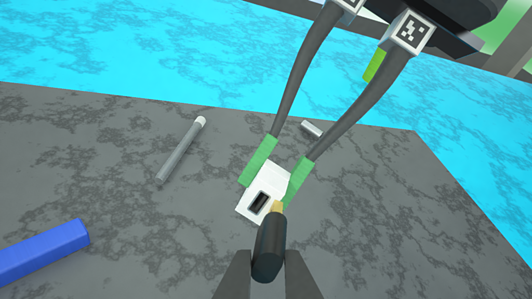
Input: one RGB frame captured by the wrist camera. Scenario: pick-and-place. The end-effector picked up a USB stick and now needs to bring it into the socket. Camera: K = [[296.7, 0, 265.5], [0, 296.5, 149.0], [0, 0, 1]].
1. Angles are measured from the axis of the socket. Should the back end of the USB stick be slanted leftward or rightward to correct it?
It should be slanted leftward.
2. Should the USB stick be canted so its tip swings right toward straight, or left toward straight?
Right
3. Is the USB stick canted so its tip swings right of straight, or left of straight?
Left
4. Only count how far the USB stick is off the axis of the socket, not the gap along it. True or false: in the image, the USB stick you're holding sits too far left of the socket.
False
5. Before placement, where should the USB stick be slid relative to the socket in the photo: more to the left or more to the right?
It should be slid more to the left.
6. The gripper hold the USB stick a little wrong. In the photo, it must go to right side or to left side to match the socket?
Left side
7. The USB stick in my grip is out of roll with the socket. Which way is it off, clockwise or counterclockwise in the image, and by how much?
Counterclockwise, by 8.6°.
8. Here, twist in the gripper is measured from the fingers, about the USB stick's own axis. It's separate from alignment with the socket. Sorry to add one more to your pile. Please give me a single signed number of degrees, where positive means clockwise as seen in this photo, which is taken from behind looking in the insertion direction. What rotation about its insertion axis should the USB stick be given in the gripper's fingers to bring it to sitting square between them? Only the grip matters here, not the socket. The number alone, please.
-21.9
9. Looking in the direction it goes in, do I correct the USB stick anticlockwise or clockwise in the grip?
anticlockwise
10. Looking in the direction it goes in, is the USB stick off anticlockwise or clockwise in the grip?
clockwise
